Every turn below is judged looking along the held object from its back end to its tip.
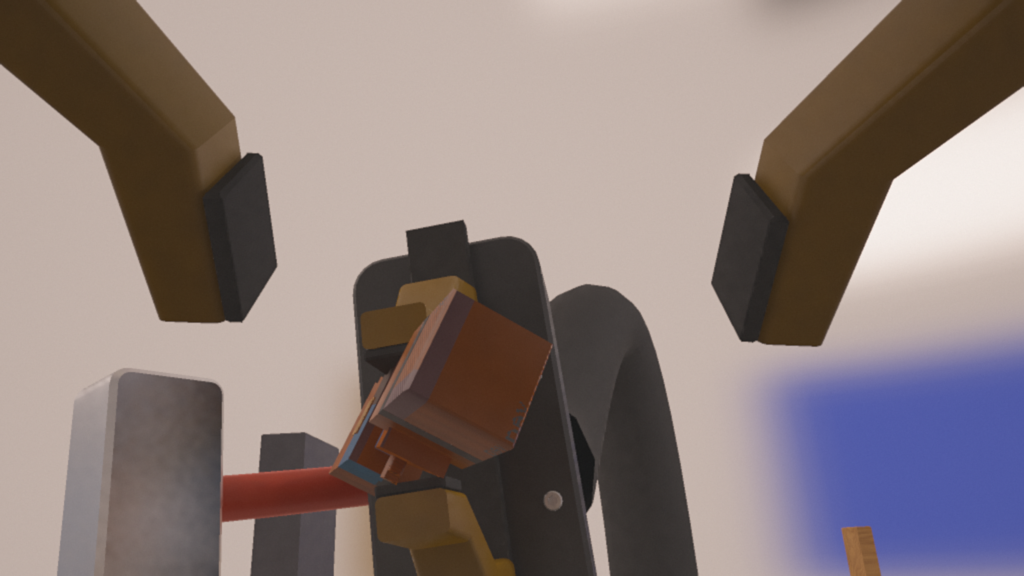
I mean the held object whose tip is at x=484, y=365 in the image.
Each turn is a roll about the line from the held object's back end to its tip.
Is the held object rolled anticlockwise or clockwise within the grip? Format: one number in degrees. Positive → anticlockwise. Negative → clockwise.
31

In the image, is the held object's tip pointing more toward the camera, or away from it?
toward
